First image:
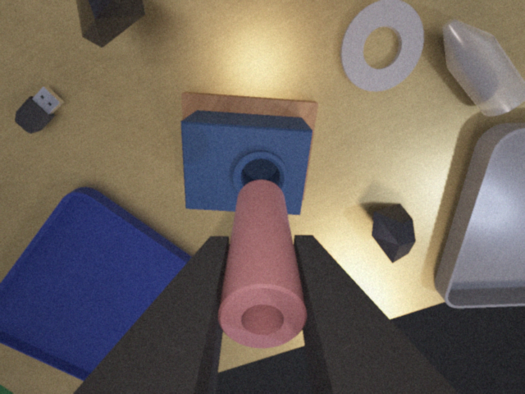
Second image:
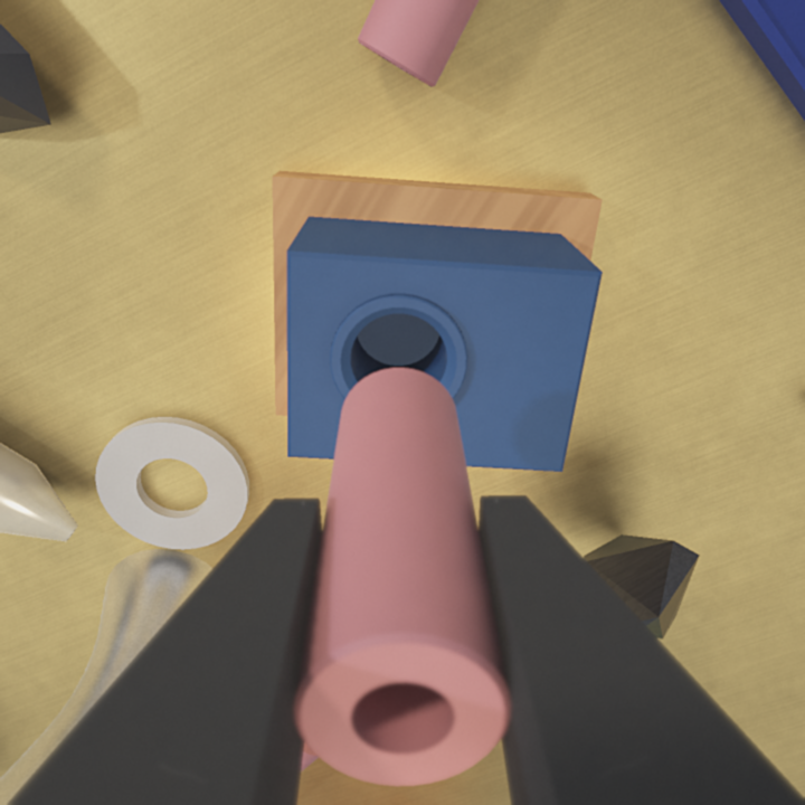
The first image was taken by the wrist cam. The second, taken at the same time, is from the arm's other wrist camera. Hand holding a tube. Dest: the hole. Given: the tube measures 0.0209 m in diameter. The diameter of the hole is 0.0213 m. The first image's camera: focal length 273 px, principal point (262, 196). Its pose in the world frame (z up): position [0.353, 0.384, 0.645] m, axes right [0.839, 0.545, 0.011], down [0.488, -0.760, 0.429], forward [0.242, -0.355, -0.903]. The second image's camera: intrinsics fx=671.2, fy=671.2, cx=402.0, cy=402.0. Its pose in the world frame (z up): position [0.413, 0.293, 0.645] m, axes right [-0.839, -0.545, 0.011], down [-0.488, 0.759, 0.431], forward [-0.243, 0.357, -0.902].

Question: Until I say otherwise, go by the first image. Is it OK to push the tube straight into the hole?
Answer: Yes. It's lined up and straight, so slide it straight in.
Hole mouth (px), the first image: (260, 178)
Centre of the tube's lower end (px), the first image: (261, 202)
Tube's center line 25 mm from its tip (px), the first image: (261, 233)
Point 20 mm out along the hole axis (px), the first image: (260, 194)
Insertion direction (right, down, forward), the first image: [-0.01, -0.43, 0.90]
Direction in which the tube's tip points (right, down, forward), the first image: [-0.01, -0.43, 0.90]
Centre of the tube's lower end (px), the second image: (399, 421)
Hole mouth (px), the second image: (398, 363)
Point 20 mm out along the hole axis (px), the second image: (399, 403)
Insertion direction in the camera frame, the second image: [-0.01, -0.43, 0.90]
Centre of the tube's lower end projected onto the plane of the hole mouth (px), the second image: (398, 363)
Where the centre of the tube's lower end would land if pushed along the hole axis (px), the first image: (260, 178)
